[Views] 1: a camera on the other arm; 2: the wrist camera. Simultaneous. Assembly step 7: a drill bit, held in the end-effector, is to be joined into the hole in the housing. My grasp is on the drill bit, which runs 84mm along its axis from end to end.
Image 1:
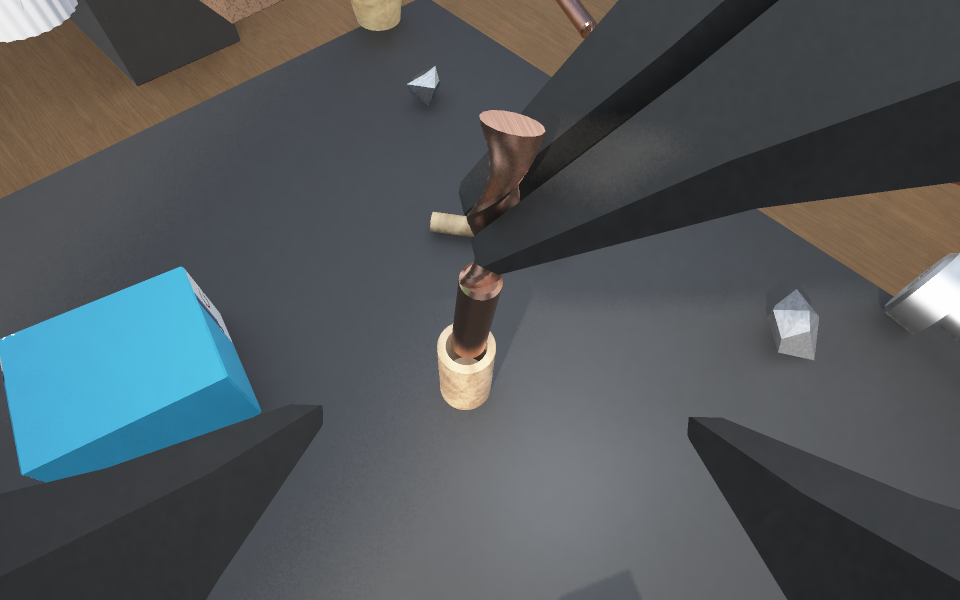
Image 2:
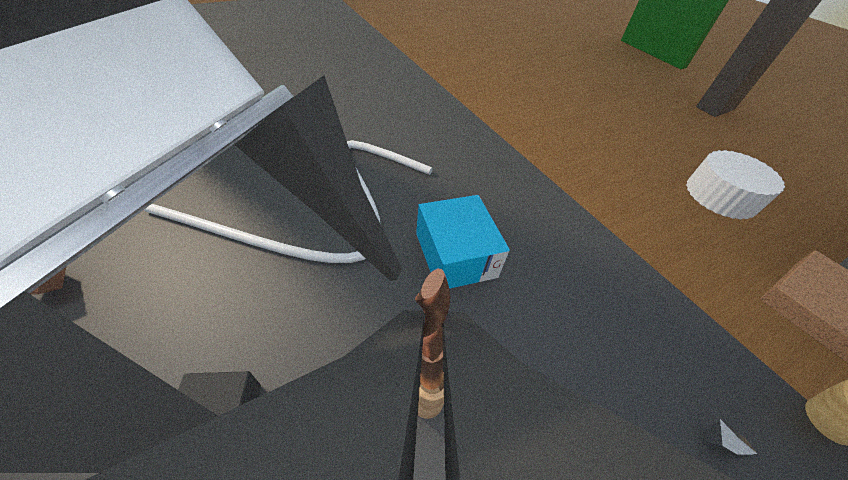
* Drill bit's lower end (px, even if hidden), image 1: [468, 343]
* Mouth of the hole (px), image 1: [466, 345]
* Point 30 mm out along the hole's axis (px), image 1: [467, 291]
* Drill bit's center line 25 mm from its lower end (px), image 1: [476, 304]
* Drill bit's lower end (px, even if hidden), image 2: [431, 378]
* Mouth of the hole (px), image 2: [432, 380]
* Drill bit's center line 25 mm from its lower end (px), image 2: [431, 359]
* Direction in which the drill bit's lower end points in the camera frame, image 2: [0.01, 0.61, 0.79]
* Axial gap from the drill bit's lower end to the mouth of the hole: 2.9 mm
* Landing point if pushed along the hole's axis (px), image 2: [430, 380]
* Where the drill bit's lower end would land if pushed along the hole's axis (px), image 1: [468, 347]
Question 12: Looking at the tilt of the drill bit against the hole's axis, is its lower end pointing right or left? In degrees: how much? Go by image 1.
4° left
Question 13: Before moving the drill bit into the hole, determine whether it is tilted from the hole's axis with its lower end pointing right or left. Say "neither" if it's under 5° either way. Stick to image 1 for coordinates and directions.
neither
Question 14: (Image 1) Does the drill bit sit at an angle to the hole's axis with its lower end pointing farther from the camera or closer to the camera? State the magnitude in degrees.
4° farther
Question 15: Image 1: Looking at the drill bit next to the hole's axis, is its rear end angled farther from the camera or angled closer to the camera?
Closer
